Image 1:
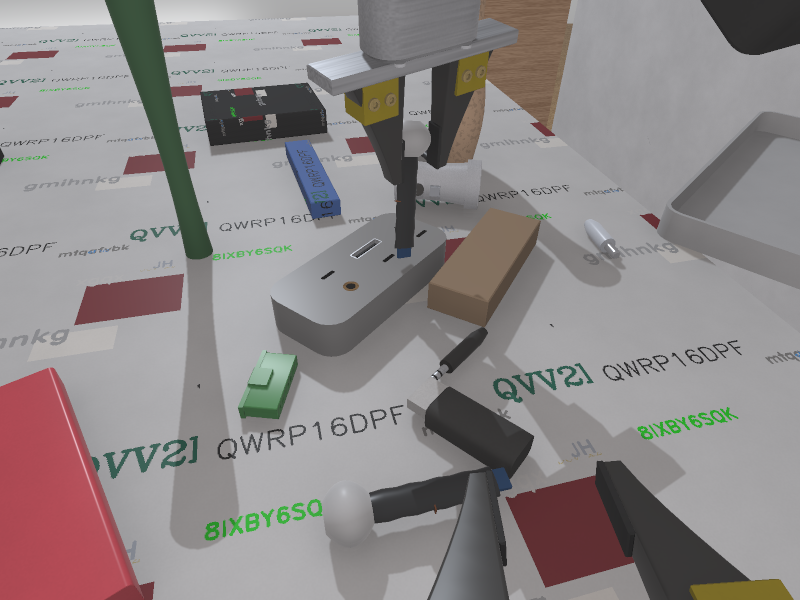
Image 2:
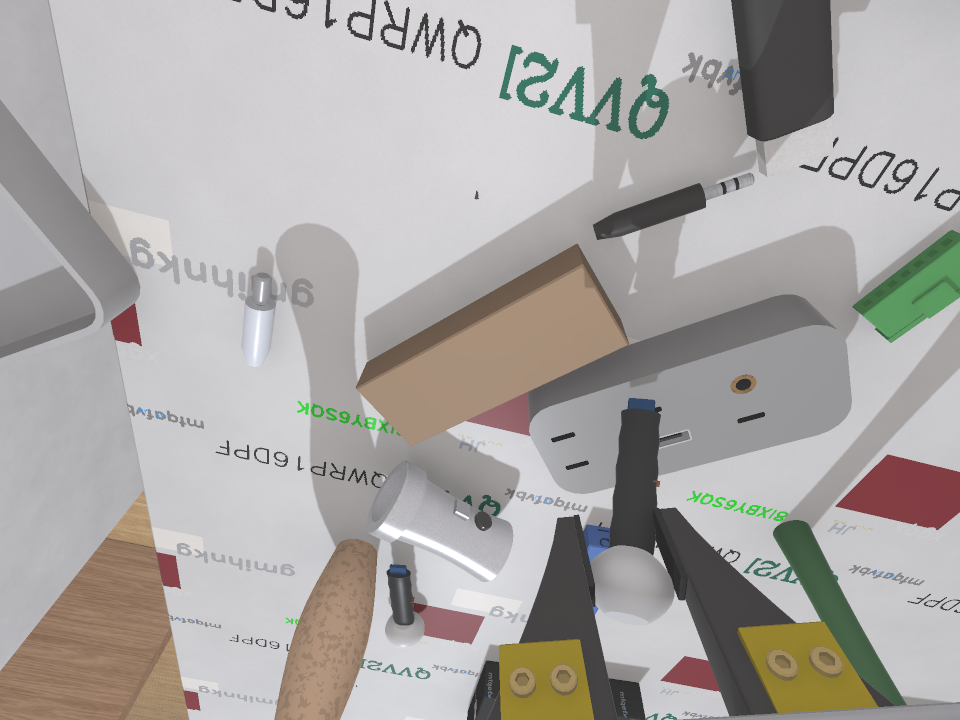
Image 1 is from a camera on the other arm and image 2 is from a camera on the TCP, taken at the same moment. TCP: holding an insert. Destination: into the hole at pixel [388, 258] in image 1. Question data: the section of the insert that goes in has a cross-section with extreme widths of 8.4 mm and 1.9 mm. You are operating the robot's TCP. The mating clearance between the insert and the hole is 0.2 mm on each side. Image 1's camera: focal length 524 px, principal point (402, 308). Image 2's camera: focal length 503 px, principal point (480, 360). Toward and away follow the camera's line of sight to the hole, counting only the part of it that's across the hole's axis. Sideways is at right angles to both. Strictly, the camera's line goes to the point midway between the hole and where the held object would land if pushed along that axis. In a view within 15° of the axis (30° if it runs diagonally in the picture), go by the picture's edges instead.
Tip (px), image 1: (403, 257)
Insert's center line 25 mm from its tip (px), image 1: (406, 208)
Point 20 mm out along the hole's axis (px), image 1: (388, 225)
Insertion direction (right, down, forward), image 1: [-0.02, 0.77, 0.64]
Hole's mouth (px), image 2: (648, 412)
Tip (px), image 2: (641, 400)
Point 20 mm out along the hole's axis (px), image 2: (662, 453)
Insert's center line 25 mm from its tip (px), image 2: (636, 468)
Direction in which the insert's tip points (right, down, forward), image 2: [0.25, -0.76, 0.60]
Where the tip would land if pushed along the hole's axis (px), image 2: (639, 392)
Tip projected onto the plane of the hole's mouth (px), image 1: (403, 263)

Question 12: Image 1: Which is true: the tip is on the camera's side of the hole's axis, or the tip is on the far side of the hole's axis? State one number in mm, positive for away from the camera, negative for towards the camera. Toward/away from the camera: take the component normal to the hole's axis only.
-5.0

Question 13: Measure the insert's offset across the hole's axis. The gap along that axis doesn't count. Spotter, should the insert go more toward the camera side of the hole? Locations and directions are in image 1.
No

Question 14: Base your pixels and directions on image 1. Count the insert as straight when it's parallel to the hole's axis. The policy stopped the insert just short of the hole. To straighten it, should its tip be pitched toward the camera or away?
Its tip should be pitched away from the camera.

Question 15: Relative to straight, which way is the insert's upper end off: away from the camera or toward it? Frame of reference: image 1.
Its upper end is off away from the camera.

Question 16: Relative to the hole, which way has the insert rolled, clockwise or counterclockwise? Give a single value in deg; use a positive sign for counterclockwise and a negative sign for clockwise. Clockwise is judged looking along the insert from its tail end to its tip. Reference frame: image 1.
-16

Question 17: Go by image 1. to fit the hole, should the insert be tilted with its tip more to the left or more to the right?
right

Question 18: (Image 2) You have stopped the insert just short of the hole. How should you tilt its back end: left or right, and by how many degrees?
Right, 17°

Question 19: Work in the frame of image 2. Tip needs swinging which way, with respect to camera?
Away from the camera.

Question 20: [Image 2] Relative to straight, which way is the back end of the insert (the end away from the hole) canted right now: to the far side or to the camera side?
Far side
